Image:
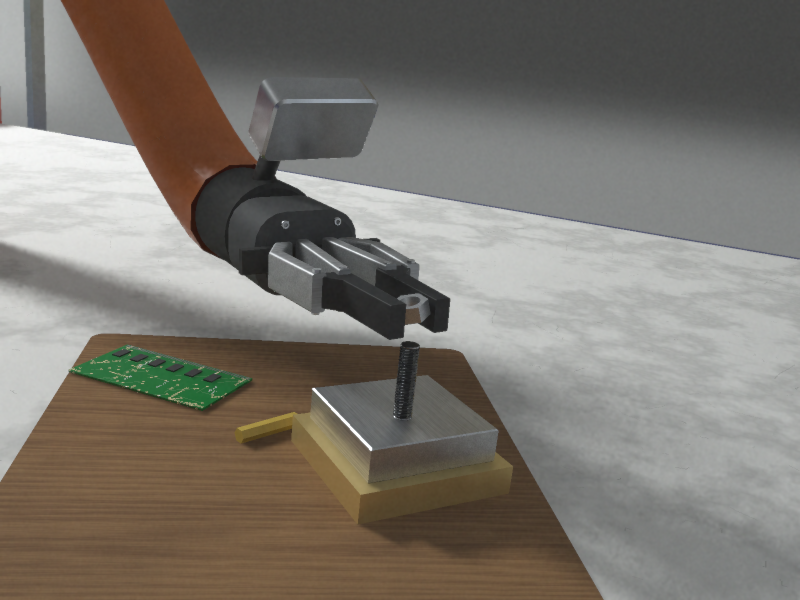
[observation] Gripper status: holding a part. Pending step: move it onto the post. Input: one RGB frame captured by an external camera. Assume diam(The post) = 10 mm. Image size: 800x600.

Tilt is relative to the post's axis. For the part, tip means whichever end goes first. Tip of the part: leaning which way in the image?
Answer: Right

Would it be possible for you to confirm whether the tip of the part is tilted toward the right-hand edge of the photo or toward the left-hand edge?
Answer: It is tilted toward the right-hand edge.

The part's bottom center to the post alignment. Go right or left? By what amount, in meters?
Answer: 0.0007 m right

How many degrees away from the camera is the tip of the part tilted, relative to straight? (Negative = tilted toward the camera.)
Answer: 9°

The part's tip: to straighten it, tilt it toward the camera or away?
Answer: Toward, by 9°.

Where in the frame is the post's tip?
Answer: (410, 344)

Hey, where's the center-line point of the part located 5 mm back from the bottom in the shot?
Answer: (410, 307)

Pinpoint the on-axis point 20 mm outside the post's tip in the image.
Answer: (414, 305)

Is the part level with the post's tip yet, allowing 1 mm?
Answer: No

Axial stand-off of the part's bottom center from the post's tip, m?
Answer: 0.0130 m

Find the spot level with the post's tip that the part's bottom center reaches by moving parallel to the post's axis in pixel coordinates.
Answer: (409, 341)
